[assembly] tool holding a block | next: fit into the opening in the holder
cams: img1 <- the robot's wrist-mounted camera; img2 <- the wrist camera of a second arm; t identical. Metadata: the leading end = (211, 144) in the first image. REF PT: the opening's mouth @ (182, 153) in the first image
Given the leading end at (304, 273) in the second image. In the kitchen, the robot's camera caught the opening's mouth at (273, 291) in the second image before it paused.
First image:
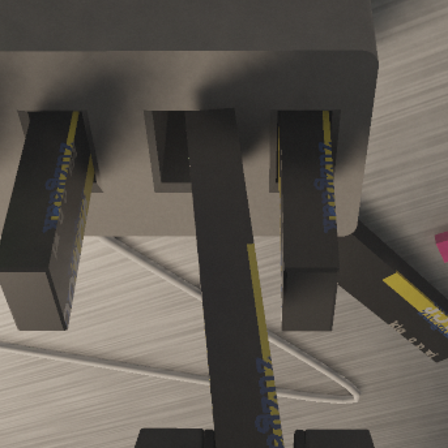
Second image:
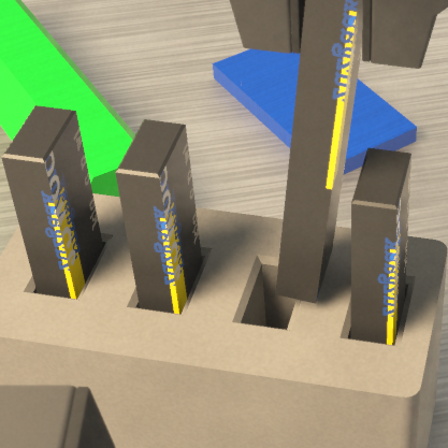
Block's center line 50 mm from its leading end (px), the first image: (241, 394)
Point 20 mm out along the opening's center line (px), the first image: (175, 238)
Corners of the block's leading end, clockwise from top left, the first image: (187, 111), (231, 108), (233, 174), (193, 177)
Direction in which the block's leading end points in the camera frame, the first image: [-0.10, -0.80, 0.59]
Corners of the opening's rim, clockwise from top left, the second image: (261, 259), (305, 265), (286, 325), (240, 318)
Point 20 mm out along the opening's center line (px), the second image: (268, 215)
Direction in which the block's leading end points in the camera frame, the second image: [-0.14, 0.70, 0.70]
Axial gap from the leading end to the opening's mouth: 2 mm
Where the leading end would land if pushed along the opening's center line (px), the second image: (304, 280)
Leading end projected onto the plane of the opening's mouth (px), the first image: (211, 135)
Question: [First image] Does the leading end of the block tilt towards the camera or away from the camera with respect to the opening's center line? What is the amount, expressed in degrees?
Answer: Away, 1 degree
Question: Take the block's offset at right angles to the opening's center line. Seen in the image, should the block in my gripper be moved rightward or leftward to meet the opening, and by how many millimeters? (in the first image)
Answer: Leftward, 5 mm
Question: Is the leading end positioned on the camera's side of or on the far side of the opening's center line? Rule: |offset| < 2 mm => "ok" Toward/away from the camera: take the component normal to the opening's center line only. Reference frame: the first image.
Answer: Camera's side
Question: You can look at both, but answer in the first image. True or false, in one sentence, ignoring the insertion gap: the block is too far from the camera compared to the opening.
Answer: False, it is not too far from the camera.
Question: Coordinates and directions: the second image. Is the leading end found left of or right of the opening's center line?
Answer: Right
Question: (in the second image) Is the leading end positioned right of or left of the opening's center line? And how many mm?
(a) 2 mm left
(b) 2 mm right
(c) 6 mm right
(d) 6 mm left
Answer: c
